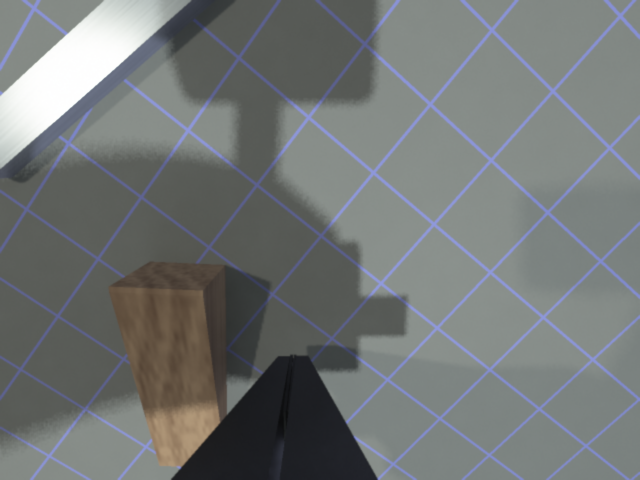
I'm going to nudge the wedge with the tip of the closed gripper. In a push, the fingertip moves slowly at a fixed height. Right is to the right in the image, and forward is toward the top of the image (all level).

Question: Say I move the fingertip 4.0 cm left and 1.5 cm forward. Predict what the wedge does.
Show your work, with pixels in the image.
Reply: The push goes from [293, 366] to [191, 332].
In the image, it goes mostly left.
The center of mass is at [181, 354]. Projected to the push's height, it's at [177, 361].
The push's line passes above the center of mass.
Pushing left, above the center of mass, turns it counterclockwise.
Answer: It slides, and turns counterclockwise by about 15° (seen from above).
